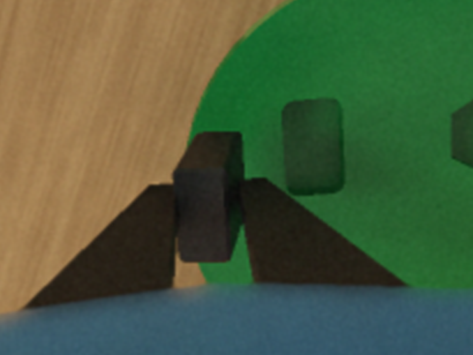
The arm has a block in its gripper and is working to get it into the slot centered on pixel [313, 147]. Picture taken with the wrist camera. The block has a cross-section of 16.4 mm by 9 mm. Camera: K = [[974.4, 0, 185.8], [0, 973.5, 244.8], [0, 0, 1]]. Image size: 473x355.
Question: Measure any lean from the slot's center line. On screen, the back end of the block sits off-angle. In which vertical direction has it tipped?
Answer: Down
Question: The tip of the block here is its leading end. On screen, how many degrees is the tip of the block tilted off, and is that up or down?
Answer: 4°, up
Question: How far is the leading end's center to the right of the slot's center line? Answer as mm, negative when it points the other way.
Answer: -18.7
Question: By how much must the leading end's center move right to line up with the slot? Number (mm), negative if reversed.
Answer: +18.7
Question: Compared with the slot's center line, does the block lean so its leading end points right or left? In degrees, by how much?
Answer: 9° right
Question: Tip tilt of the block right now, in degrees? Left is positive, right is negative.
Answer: -9°
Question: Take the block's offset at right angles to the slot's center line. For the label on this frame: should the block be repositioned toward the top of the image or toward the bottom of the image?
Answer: Top
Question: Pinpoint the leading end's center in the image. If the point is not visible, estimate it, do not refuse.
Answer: (221,173)
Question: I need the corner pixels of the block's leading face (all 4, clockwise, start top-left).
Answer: (198,134), (239,133), (243,211), (203,212)
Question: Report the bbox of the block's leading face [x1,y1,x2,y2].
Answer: [198, 133, 243, 212]
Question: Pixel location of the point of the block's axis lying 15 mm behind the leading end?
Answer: (209,198)
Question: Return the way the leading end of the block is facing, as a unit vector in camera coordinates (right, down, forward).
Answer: [0.16, -0.36, 0.92]
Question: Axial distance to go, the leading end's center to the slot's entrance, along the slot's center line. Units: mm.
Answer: Hard to tell when looking along the axis: roughly 3 to 24 mm. A look from the side would help.
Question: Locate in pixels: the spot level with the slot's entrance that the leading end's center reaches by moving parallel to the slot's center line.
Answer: (219,159)
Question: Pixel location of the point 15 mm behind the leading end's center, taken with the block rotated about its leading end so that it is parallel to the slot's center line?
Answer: (223,192)
